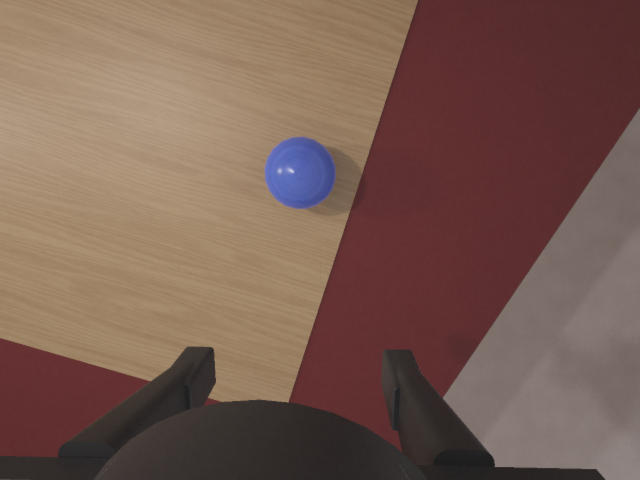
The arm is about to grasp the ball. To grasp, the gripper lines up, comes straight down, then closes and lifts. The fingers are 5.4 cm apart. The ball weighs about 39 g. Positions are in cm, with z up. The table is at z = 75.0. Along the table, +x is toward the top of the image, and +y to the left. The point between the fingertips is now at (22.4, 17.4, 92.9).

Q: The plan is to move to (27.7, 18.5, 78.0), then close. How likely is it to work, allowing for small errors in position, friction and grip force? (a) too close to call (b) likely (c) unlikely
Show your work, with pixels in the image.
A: Open fingertips: (260, 182) and (337, 182)
Their height above the table: 3.0 cm
Way in: clear.
The fingers overlap it by 2.0 cm from their tips.
Width at the pads: 4.7 cm
Once gripped, the pads press on it about 10° from head-on.
Weight: about 39 g
Center of mass: (300, 173), 0.6 cm horizontally from the middle of where it's gripped
The pads can hold that.
Answer: b

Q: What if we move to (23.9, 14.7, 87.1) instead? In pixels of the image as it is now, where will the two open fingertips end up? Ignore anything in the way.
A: (306, 271) and (422, 272)

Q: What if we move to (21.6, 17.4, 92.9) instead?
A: (216, 388) and (380, 391)

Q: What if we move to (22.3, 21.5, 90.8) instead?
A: (124, 338) and (264, 340)

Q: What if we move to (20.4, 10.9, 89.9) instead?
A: (395, 373) and (529, 375)

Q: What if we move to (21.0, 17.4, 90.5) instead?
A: (233, 365) and (369, 367)

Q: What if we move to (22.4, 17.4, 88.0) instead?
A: (247, 309) and (367, 311)

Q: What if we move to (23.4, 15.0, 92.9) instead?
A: (287, 338) and (458, 341)

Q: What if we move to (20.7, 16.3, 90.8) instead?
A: (261, 378) and (401, 380)
